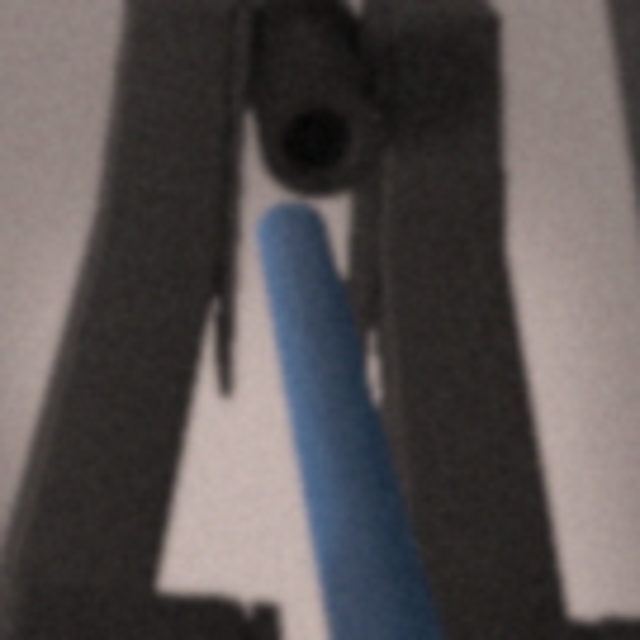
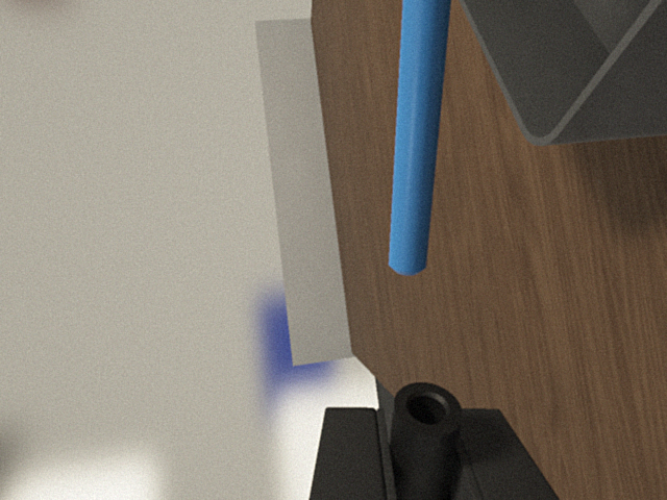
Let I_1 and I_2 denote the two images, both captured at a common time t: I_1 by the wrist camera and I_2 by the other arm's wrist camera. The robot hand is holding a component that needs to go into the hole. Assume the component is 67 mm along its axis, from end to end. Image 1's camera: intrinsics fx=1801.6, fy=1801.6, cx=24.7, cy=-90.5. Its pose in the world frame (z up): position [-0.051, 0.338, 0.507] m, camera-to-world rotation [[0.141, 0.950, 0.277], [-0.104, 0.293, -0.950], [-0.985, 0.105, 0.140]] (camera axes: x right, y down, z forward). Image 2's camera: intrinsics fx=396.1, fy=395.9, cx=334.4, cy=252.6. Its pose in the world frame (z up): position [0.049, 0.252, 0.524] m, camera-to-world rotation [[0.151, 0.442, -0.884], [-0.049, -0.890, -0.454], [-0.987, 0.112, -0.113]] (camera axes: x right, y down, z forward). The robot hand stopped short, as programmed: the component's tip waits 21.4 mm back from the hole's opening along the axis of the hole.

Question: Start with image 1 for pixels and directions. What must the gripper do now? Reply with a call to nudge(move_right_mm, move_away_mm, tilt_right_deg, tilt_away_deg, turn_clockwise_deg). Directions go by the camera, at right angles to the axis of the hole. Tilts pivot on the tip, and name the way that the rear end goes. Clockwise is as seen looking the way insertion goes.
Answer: nudge(3.5, 4.1, -1, 4, 0)
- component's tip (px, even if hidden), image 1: (291, 229)
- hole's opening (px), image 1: (320, 143)
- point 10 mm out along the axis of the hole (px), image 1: (335, 198)
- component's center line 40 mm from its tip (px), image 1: (367, 564)
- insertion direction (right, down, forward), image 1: [0.05, -0.29, 0.96]
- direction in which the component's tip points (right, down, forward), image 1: [0.06, -0.21, 0.98]
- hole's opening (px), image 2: (427, 407)
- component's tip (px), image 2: (407, 270)
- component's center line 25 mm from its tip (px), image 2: (422, 57)
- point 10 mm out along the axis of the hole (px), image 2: (435, 354)
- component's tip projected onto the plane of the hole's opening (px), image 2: (394, 391)
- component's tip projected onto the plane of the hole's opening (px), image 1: (266, 106)
